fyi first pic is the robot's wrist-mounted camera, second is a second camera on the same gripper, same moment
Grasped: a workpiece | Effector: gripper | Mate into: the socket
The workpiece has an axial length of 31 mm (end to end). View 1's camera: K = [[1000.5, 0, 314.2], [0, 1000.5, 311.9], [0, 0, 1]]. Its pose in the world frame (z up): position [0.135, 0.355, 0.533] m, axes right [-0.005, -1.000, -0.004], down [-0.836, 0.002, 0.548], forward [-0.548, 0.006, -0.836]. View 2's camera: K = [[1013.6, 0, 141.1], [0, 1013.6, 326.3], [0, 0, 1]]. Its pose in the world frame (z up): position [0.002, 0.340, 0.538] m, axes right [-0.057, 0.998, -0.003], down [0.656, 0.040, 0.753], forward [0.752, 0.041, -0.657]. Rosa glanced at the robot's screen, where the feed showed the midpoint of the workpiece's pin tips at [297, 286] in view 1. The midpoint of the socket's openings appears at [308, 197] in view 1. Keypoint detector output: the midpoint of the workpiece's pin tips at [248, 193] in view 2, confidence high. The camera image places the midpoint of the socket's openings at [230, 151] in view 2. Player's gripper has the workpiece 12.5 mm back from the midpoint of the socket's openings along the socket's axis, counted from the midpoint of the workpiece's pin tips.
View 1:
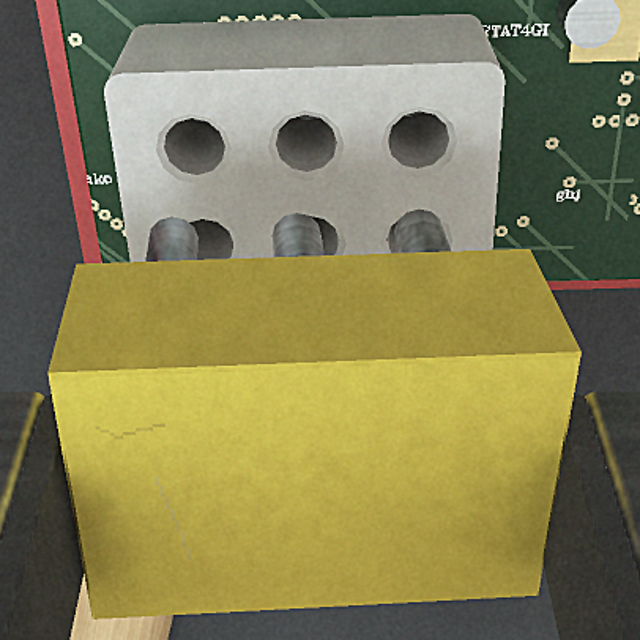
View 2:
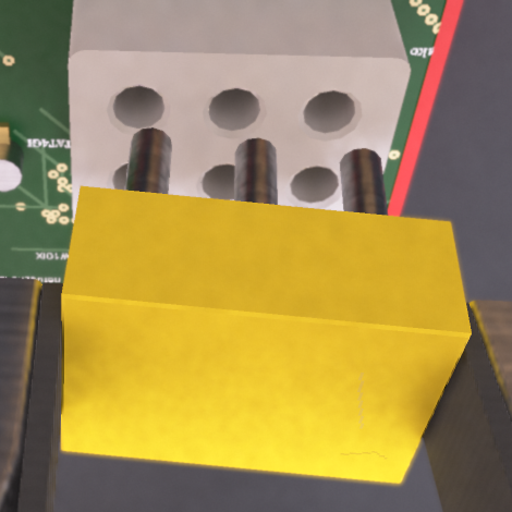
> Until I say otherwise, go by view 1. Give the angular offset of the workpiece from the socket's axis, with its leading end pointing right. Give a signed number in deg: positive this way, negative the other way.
-4
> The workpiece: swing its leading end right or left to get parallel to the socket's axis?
right
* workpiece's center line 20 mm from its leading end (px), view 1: [309, 410]
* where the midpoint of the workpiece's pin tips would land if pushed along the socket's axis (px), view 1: [299, 227]
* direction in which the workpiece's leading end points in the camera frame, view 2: [0.07, -0.75, 0.66]
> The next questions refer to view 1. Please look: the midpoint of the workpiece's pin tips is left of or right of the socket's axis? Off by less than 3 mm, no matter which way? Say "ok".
ok
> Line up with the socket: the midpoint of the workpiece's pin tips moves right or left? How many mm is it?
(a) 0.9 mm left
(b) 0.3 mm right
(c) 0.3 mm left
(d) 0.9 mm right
d
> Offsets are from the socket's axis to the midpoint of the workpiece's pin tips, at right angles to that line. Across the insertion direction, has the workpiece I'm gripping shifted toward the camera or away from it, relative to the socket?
It has shifted away from the camera.
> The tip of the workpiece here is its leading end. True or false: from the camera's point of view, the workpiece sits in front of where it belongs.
False
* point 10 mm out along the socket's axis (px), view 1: [307, 241]
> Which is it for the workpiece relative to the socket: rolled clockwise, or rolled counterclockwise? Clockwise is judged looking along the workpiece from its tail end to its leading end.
clockwise
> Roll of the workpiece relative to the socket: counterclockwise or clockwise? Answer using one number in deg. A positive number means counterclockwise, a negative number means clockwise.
-2
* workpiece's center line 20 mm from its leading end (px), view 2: [247, 319]
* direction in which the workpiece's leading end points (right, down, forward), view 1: [-0.07, -0.54, 0.84]
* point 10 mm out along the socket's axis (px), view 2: [234, 203]
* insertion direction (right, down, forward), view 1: [0.00, -0.55, 0.84]
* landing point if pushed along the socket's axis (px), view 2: [241, 128]
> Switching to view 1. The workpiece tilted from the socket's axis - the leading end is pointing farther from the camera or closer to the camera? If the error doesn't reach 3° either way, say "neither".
neither
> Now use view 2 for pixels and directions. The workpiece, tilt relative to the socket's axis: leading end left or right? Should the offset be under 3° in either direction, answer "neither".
right
